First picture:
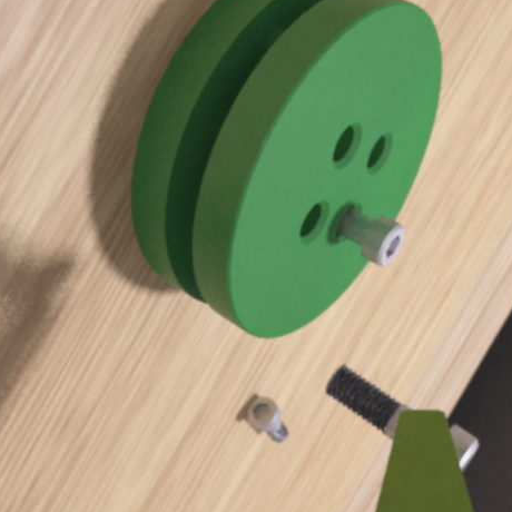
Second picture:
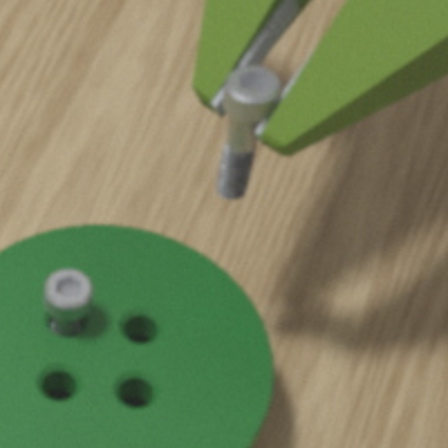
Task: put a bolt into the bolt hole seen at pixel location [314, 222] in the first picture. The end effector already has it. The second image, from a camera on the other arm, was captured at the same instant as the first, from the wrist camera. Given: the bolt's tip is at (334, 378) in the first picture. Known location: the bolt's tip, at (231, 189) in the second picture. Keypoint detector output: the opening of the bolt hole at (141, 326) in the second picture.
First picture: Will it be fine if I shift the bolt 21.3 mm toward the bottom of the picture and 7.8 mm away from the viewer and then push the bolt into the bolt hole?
No. That move goes the wrong way. Swing the bolt's rear end 2° toward the top of the picture and 2° toward the viewer, pivoting on its tip. Move the bolt 21.3 mm toward the top of the picture and 7.8 mm away from the viewer. Then push it straight in.
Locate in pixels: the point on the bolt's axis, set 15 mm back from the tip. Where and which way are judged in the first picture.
(411, 430)
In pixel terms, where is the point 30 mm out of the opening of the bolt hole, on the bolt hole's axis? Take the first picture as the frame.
(456, 300)
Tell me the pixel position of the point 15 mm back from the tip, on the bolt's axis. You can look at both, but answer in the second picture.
(244, 127)
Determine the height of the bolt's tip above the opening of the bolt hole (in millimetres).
21.0
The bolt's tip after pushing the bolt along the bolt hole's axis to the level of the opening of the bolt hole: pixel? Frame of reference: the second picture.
(213, 261)
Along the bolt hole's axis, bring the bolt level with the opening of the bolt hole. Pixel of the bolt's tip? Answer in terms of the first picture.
(237, 315)
